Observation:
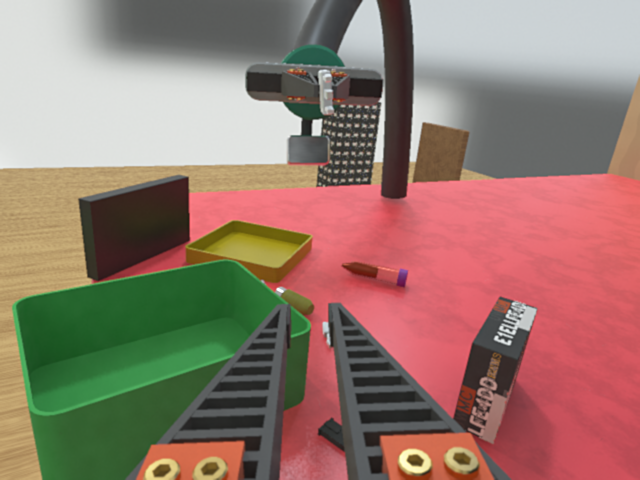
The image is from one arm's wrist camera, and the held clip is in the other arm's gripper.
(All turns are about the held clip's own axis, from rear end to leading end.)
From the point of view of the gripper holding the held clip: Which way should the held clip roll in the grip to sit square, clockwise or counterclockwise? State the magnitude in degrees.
7 deg counterclockwise
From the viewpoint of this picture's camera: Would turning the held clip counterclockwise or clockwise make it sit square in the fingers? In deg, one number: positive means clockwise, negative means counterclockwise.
7
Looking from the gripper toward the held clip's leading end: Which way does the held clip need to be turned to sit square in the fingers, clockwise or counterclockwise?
Counterclockwise
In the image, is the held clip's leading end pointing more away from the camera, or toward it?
Toward
